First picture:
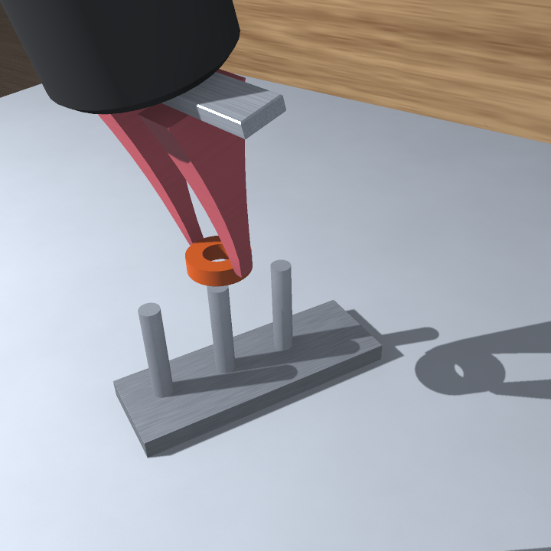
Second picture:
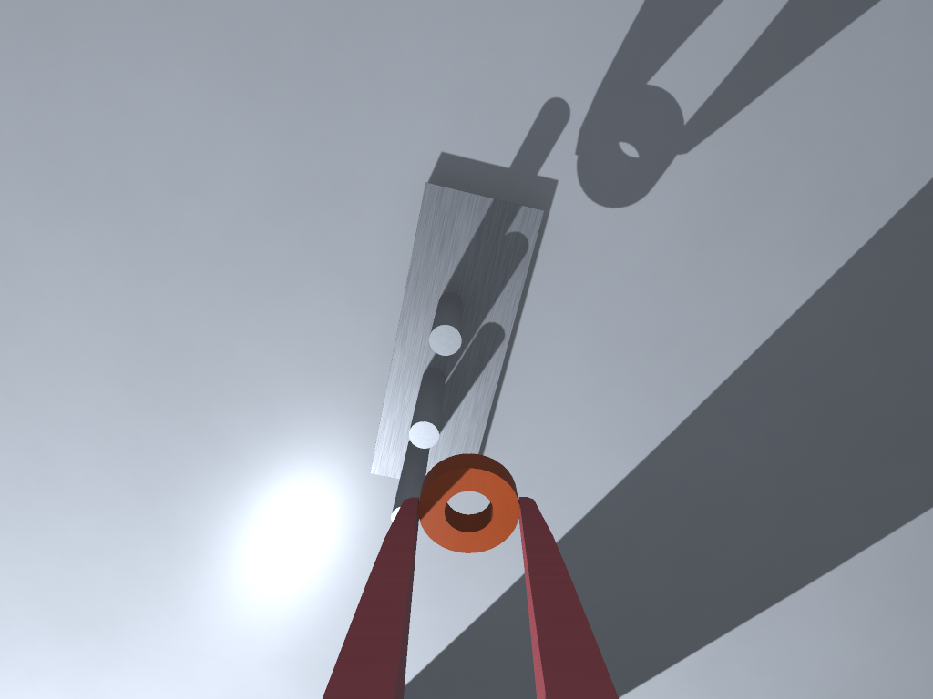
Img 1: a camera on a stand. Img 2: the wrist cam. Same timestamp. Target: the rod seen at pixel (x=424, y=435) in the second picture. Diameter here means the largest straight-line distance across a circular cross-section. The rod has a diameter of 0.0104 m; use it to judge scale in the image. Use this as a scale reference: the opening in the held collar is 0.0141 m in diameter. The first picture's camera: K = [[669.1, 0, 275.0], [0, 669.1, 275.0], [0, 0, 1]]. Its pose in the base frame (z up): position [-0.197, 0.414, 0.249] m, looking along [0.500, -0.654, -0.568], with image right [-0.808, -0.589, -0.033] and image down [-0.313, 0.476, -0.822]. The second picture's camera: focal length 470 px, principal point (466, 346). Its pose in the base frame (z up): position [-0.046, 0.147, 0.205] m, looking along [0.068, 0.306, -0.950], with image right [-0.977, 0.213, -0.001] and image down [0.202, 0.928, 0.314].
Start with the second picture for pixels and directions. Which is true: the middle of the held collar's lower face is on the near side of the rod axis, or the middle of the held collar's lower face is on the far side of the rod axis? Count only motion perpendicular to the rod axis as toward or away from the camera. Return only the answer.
Far side
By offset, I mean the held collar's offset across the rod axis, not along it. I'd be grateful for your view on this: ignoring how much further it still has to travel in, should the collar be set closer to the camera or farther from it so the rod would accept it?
closer
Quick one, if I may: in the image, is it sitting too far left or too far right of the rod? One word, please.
right
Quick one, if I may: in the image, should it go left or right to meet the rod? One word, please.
left
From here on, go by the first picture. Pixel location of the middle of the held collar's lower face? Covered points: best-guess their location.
(219, 267)
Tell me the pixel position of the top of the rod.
(217, 286)
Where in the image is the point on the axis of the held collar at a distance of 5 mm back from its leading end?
(219, 258)
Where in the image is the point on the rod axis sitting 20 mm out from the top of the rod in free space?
(214, 251)
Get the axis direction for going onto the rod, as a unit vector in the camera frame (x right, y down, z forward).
[0.03, 0.82, 0.57]
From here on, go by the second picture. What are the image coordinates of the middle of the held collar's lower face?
(468, 495)
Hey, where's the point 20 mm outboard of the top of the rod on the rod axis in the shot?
(418, 467)
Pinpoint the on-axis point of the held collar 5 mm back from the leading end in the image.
(468, 505)
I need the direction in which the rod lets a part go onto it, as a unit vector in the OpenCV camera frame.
[0.00, -0.31, 0.95]
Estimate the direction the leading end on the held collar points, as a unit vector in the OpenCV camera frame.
[0.00, -0.31, 0.95]
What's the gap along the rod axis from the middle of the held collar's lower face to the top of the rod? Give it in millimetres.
22.1 mm
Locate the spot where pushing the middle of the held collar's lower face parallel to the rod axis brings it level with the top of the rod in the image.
(468, 456)
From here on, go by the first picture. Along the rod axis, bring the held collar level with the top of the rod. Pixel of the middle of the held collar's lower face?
(223, 307)
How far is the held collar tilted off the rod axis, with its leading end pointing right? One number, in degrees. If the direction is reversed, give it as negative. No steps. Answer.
0
